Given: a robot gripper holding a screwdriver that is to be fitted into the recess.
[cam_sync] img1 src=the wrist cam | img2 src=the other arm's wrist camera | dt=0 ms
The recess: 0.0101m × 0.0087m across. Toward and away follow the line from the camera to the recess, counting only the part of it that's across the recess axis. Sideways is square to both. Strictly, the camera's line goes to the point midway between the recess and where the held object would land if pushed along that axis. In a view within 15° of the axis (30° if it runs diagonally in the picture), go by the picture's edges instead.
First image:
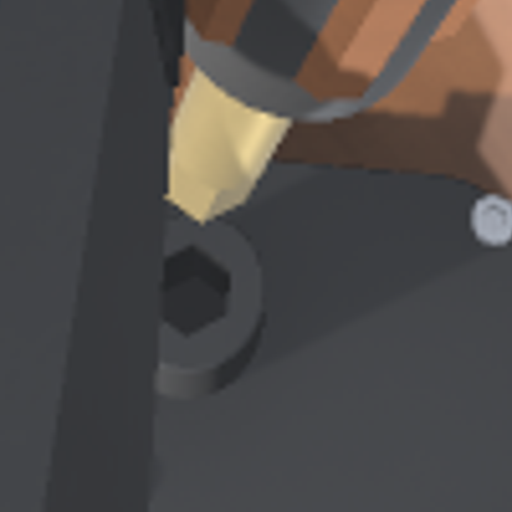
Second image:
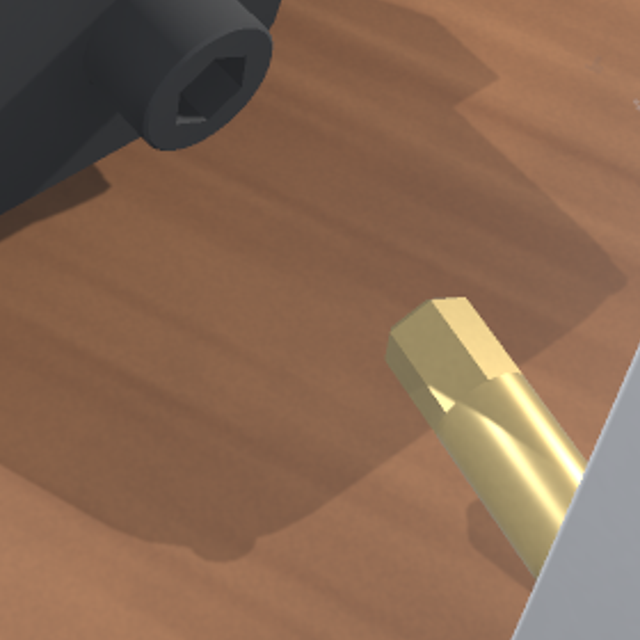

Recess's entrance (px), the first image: (191, 288)
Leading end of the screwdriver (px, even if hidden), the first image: (203, 173)
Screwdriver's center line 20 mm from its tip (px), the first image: (242, 95)
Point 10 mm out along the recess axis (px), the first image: (191, 258)
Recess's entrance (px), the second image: (211, 90)
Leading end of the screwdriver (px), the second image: (421, 323)
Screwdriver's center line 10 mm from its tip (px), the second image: (481, 407)
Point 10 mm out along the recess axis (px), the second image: (273, 153)
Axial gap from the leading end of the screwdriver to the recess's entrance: 33.4 mm
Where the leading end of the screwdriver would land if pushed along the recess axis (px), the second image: (202, 98)
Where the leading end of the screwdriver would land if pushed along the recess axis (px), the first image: (201, 284)

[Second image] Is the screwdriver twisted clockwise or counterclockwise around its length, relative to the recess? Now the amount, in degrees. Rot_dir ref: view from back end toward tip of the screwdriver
3° counterclockwise

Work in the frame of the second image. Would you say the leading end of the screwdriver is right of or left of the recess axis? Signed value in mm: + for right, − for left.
-1.2

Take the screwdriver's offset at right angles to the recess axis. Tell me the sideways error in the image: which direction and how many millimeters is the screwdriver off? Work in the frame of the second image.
Left, 1.2 mm

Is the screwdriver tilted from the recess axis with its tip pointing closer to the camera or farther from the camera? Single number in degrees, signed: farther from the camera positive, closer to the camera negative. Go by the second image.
+5

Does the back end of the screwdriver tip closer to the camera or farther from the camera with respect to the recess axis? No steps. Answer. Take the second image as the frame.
Closer

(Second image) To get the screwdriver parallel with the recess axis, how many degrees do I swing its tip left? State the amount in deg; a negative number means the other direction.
+8

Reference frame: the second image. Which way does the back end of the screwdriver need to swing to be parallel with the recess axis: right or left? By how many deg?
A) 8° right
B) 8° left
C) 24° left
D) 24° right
A

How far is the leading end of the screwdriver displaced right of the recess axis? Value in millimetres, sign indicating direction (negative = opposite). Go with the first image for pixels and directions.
+1.1

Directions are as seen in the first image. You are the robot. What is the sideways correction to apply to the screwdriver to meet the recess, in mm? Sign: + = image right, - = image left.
-1.1 mm
